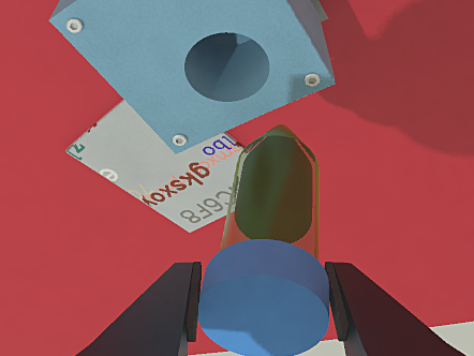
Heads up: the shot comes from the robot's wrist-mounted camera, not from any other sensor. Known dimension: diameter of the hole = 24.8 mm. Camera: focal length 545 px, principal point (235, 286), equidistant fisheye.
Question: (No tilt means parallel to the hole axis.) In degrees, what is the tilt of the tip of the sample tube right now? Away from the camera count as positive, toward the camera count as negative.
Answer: +9°

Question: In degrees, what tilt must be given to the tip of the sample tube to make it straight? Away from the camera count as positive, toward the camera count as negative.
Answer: -9°

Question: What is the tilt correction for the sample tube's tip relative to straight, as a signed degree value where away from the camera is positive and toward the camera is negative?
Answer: -9°

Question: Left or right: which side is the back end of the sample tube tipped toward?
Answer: Left

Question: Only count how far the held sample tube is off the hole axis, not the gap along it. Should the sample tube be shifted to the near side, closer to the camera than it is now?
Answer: Yes

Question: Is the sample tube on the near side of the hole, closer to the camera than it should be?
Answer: No

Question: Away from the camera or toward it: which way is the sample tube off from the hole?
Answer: away

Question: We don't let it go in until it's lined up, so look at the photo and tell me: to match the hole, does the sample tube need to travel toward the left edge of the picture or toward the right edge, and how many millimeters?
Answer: Toward the left edge, 15.6 mm

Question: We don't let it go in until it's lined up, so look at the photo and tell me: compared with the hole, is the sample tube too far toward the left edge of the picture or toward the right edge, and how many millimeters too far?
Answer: Toward the right edge, 15.6 mm

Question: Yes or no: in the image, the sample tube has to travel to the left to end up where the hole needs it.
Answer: Yes
